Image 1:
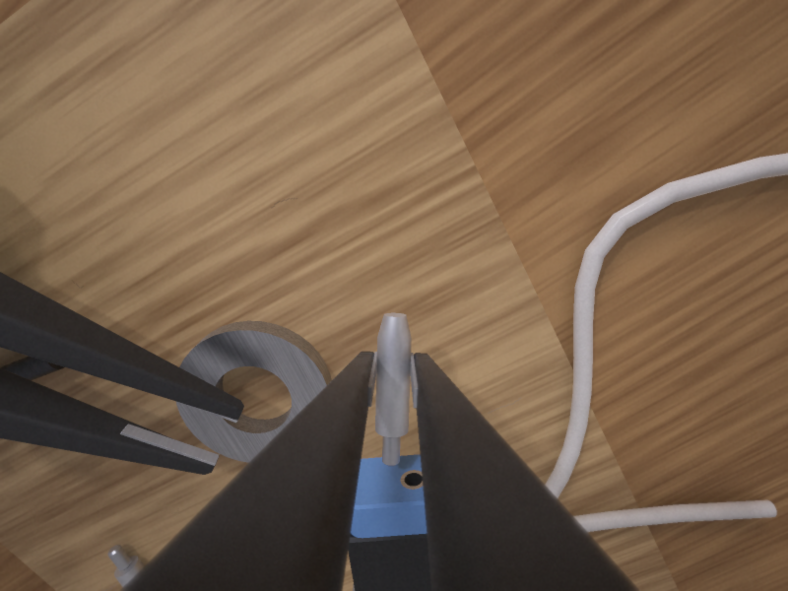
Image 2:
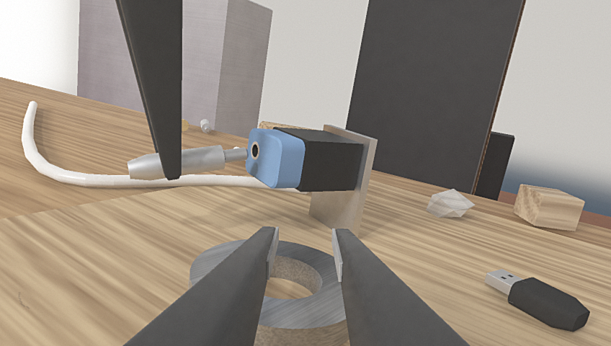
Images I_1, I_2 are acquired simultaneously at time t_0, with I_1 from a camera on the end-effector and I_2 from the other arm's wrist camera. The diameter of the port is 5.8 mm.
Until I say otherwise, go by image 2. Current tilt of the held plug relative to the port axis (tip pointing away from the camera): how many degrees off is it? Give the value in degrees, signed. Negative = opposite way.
-9
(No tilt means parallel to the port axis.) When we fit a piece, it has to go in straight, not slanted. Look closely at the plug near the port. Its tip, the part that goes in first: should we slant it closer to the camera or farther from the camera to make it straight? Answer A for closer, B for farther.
B
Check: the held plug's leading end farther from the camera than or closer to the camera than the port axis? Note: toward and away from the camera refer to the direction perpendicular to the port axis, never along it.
Closer
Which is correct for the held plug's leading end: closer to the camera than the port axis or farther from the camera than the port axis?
Closer
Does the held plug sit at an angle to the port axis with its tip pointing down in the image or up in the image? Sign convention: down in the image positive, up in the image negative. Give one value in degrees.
-10
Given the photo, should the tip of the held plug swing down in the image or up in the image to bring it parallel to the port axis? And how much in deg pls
Down, 10 degrees
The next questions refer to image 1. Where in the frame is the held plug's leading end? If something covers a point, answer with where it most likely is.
[390, 463]
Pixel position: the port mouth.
[413, 479]
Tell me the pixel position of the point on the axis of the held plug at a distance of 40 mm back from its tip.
[394, 337]
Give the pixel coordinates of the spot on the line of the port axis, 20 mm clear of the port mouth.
[408, 426]
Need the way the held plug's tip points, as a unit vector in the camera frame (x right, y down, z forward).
[-0.03, 0.99, 0.13]
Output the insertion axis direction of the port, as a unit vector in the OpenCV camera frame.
[0.09, 0.94, 0.33]
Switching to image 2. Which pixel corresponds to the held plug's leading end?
[247, 153]
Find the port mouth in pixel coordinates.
[255, 150]
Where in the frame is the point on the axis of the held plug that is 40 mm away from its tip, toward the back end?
[147, 167]
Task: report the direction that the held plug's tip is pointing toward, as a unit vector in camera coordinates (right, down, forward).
[0.90, -0.16, 0.41]
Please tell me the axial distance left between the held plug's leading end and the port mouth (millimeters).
7.1 mm
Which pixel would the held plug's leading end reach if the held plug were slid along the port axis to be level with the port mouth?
[261, 153]
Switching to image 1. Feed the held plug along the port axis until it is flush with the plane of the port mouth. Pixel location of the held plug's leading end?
[393, 481]
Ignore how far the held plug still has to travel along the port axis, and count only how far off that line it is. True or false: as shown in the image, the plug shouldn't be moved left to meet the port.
True
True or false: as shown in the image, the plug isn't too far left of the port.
False
